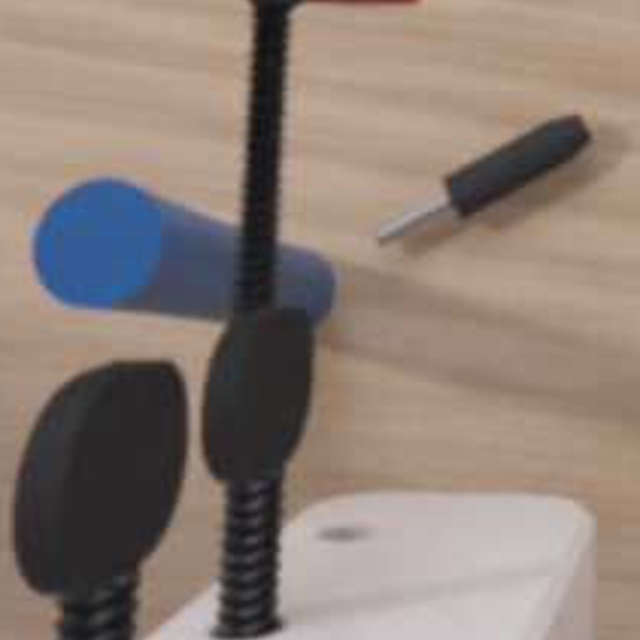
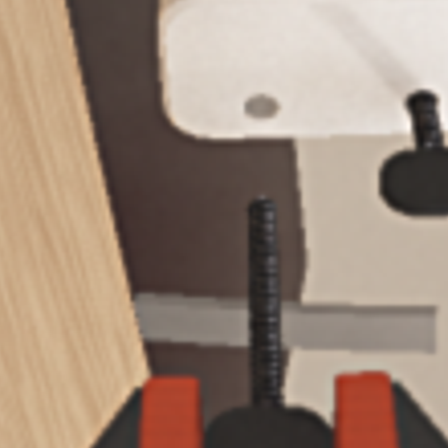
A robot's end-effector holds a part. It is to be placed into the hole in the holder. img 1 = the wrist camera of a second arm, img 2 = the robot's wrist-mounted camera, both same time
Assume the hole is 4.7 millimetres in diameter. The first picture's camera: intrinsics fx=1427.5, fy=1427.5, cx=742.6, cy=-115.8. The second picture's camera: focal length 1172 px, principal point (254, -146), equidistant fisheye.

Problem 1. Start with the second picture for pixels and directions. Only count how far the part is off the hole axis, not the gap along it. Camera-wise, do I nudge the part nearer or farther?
nearer

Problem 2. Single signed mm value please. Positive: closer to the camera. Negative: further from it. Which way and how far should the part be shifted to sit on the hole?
8.7

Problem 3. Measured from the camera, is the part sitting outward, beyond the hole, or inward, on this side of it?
Outward
